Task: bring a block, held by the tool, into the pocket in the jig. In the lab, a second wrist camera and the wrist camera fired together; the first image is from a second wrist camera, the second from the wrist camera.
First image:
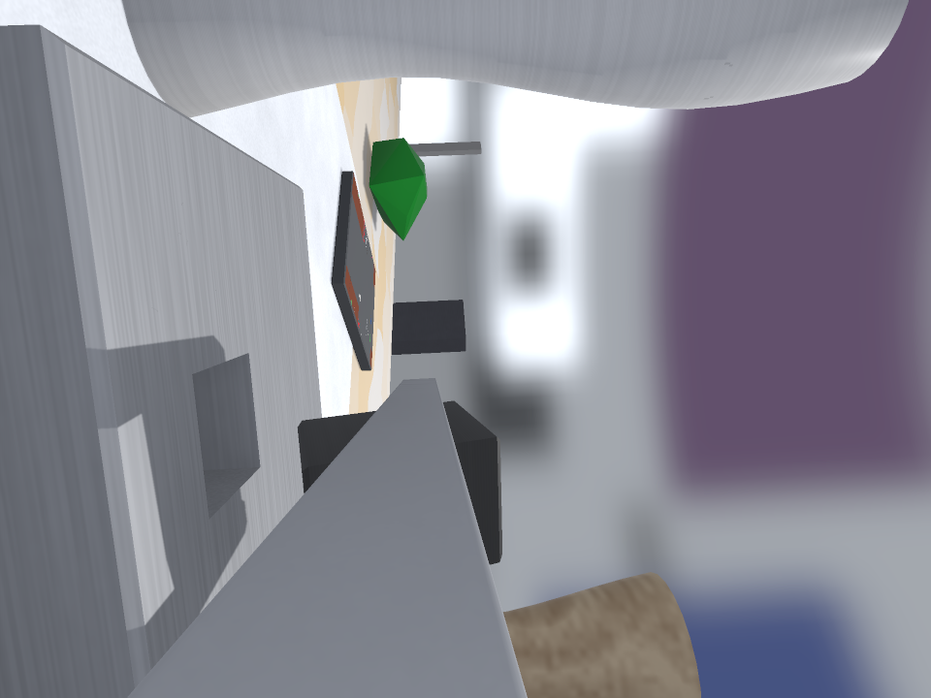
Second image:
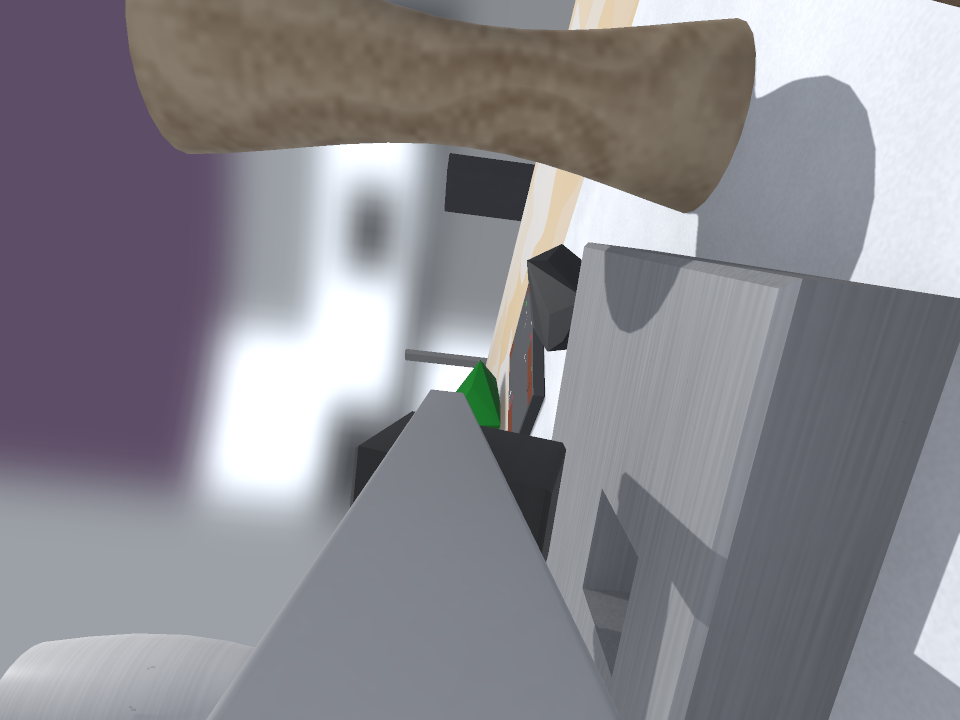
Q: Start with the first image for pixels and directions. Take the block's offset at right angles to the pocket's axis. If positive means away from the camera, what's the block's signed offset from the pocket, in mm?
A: -1.9 mm
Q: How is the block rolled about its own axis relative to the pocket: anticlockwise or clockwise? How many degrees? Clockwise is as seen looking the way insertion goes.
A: 3° anticlockwise
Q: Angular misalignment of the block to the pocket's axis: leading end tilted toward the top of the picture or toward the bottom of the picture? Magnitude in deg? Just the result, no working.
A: 6° down
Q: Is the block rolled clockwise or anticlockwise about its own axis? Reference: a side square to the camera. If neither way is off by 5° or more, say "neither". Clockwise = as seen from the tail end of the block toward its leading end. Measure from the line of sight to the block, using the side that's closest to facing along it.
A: anticlockwise
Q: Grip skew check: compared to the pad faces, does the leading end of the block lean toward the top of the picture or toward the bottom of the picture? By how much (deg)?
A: 1° up
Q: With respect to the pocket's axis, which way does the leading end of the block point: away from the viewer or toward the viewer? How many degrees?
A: 16° toward
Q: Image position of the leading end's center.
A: (305, 505)
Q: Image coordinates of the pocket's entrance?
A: (231, 427)
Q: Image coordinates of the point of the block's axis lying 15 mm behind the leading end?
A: (398, 488)
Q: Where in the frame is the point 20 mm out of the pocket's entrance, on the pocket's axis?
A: (352, 420)
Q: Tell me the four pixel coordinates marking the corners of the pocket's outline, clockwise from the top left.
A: (192, 374), (248, 352), (260, 467), (209, 519)
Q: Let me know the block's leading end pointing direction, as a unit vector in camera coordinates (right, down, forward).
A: [-0.94, 0.09, -0.32]
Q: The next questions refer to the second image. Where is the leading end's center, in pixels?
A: (550, 527)
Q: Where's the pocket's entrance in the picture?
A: (606, 574)
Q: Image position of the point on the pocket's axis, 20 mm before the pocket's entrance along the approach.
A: (492, 564)
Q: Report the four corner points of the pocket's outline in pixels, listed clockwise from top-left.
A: (602, 488), (638, 557), (611, 677), (582, 587)
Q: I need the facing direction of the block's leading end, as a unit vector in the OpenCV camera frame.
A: [0.96, 0.17, -0.22]
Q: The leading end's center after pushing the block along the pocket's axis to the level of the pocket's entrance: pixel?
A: (629, 535)
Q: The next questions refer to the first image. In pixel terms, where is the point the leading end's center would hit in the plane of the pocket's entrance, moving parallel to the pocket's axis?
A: (223, 509)
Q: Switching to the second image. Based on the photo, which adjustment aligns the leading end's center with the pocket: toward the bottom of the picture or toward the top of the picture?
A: down
